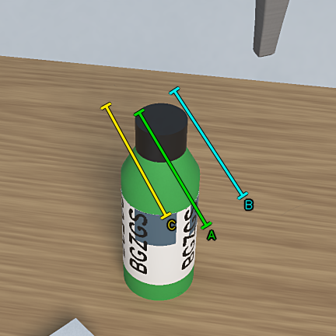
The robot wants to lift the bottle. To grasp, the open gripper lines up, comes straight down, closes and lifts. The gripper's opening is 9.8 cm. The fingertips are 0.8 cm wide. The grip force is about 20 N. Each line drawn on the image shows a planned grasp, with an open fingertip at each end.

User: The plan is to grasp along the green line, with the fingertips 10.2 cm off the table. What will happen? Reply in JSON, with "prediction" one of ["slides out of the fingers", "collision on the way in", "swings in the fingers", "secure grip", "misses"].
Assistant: {"prediction": "secure grip"}
